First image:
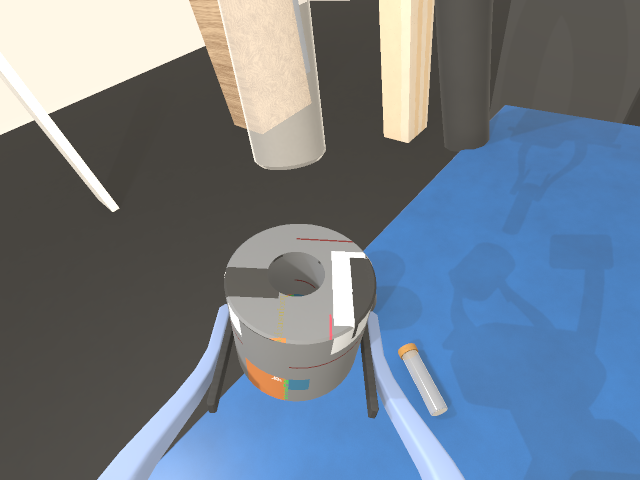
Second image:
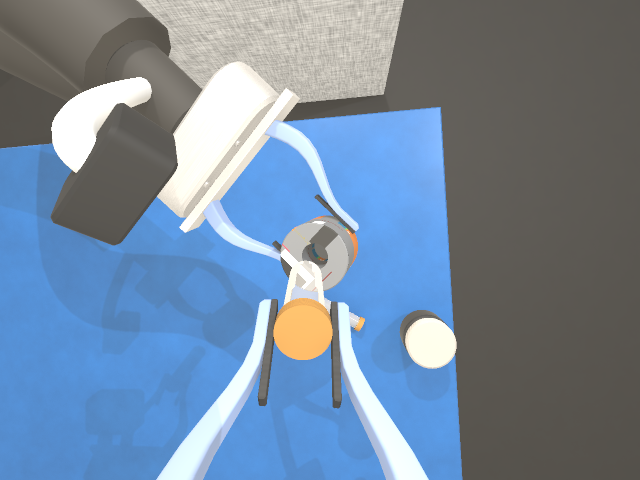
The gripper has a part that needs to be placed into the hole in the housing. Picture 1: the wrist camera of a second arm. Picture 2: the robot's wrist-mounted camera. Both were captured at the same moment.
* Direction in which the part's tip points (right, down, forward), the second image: [-0.03, -0.19, 0.98]
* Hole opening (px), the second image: (314, 256)
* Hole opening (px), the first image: (296, 272)
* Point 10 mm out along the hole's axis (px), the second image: (310, 260)
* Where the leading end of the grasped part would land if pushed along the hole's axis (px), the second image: (322, 259)
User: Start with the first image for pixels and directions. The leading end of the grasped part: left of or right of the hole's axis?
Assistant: Left
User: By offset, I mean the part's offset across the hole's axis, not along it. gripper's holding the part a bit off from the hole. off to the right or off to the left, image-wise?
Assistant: to the left
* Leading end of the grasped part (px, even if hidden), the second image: (305, 275)
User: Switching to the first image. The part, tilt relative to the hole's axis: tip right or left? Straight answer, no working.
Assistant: Right
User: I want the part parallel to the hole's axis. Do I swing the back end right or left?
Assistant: Right
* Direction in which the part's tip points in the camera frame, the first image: [0.12, 0.84, 0.54]
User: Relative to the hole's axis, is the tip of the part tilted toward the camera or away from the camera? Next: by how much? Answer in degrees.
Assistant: Toward, 13 deg
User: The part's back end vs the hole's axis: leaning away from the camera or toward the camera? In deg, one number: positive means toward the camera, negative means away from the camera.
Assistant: -13
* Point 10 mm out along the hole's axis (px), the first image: (297, 248)
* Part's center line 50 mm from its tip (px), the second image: (303, 316)
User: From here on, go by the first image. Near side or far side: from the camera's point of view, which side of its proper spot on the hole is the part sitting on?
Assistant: Far side
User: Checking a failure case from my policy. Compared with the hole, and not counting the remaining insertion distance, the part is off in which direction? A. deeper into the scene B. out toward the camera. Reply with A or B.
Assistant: A
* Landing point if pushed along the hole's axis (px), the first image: (288, 260)
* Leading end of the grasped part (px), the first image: (290, 157)
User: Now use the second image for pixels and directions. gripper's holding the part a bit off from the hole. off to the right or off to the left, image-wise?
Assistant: to the right
